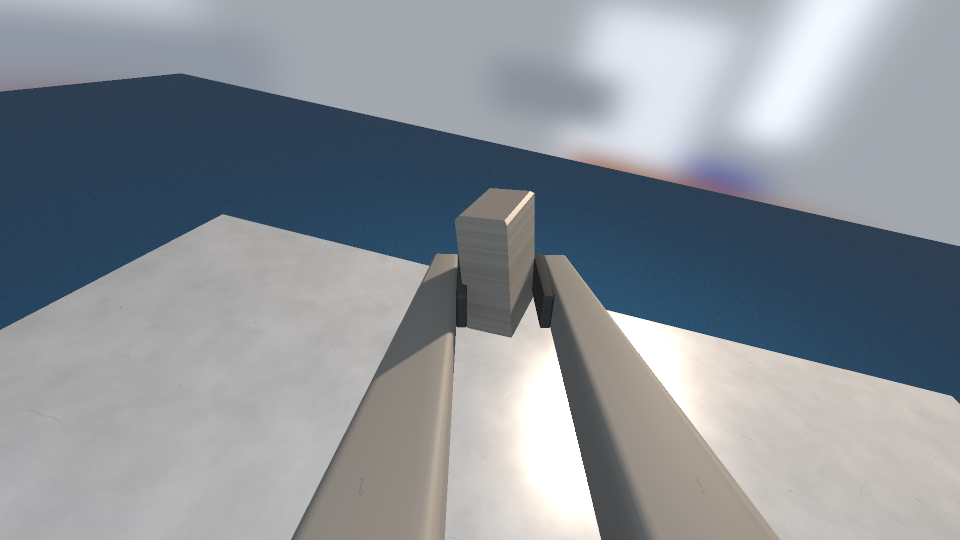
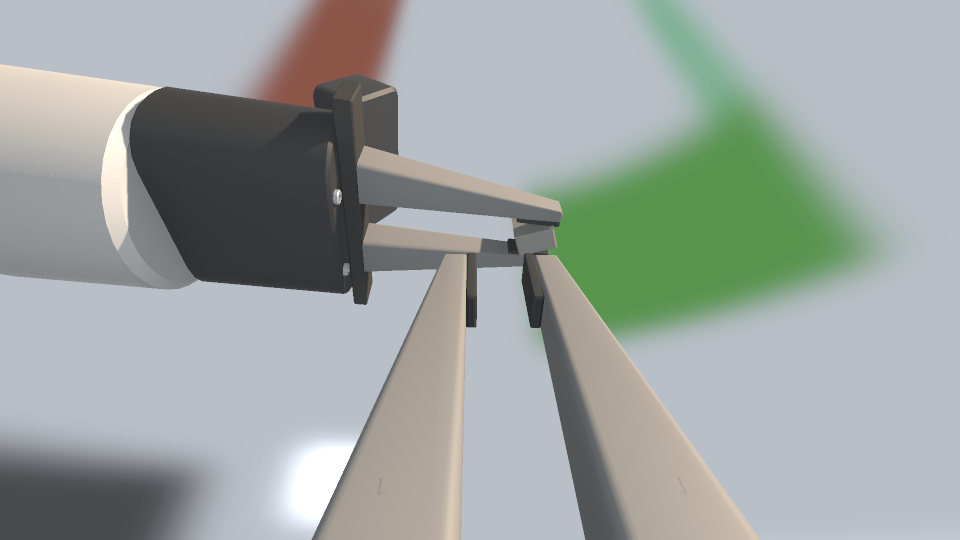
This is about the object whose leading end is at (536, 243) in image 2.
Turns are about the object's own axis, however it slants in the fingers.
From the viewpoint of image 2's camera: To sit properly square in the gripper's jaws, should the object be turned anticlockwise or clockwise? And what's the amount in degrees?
clockwise, 24°
